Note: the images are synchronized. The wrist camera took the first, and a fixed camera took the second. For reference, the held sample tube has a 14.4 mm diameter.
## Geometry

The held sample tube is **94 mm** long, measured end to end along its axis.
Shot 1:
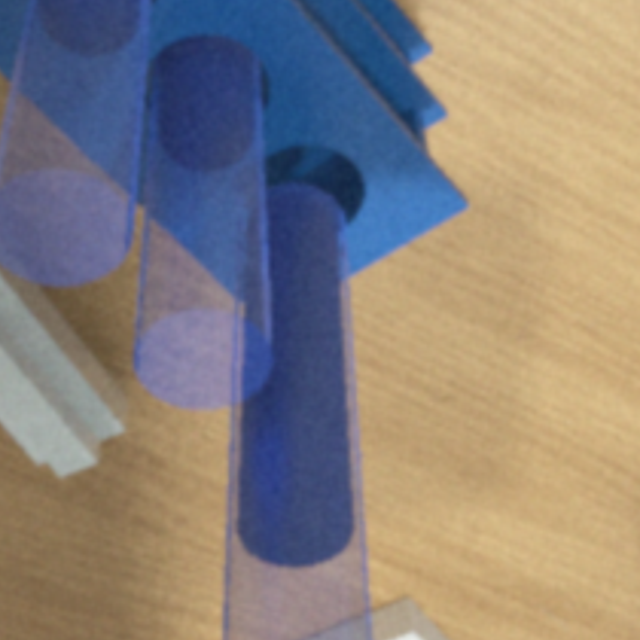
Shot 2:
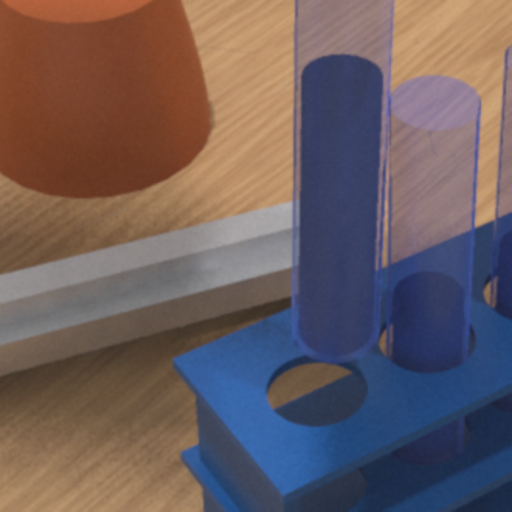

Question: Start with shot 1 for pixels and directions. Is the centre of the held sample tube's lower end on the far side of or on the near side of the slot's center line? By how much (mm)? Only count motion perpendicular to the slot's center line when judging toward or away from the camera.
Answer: Near side, 3 mm
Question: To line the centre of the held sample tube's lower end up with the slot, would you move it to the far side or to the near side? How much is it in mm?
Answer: Far side, 3 mm
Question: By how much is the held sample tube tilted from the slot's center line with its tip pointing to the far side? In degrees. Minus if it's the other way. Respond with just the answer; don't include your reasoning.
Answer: 1.5
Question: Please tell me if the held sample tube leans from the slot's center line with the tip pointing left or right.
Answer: Right
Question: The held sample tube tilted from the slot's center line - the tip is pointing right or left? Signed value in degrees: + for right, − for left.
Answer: 1.8
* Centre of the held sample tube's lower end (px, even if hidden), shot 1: [291, 222]
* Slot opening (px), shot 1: [305, 193]
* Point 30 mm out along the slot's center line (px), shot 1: [317, 340]
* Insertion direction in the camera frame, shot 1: [-0.07, -0.57, 0.82]
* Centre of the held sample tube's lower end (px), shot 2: [335, 336]
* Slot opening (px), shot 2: [317, 389]
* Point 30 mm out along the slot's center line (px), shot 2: [314, 256]
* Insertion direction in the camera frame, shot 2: [-0.06, 0.79, 0.61]
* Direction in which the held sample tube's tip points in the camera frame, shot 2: [-0.09, 0.81, 0.59]
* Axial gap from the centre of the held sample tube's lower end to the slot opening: 10 mm
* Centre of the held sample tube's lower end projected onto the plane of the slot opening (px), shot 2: [335, 380]
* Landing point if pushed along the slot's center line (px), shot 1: [288, 177]
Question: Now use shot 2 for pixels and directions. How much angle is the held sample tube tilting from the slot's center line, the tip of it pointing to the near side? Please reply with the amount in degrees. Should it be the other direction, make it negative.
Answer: 1.8
